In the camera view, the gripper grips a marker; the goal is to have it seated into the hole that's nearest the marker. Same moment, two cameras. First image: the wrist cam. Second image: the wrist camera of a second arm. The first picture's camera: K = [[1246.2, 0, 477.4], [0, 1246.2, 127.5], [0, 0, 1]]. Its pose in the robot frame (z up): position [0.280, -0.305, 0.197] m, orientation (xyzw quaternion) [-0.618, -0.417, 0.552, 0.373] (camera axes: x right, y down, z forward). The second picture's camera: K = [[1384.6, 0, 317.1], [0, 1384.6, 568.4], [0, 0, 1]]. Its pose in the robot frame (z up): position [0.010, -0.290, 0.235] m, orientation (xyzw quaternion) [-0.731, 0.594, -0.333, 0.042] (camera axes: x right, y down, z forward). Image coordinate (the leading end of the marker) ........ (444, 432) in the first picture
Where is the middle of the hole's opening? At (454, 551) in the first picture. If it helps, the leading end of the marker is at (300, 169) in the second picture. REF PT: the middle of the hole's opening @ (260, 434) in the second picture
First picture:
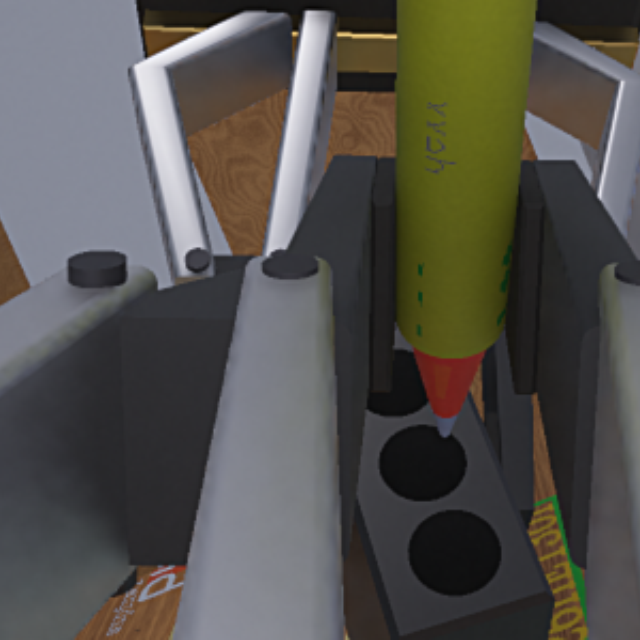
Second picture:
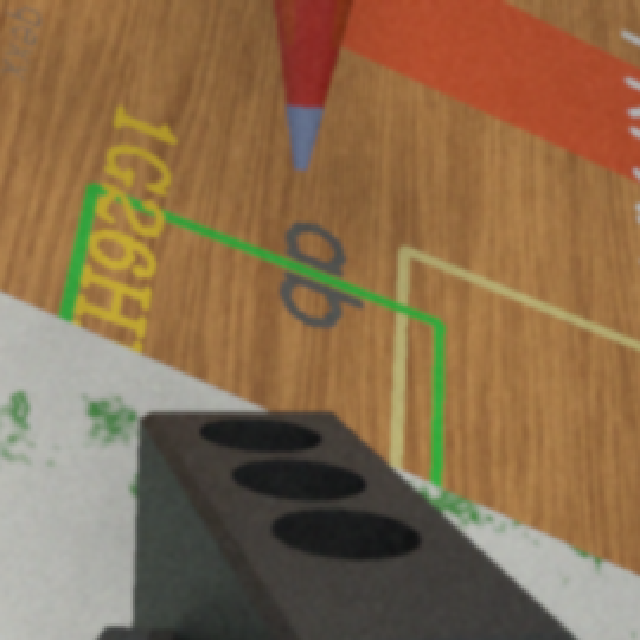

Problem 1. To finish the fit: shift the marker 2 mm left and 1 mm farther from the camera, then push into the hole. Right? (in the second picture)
Yes. It's already straight, so go ahead.
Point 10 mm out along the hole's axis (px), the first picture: (457, 515)
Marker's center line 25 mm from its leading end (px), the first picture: (450, 311)
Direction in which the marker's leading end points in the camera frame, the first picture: [-0.05, 0.74, 0.67]
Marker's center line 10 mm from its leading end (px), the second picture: (308, 65)
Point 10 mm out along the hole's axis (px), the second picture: (266, 345)
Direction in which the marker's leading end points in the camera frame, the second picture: [-0.08, 0.93, 0.36]
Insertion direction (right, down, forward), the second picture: [-0.08, 0.93, 0.36]
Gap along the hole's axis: 29 mm
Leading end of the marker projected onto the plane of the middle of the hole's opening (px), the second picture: (281, 439)
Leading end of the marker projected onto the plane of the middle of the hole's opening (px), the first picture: (439, 544)
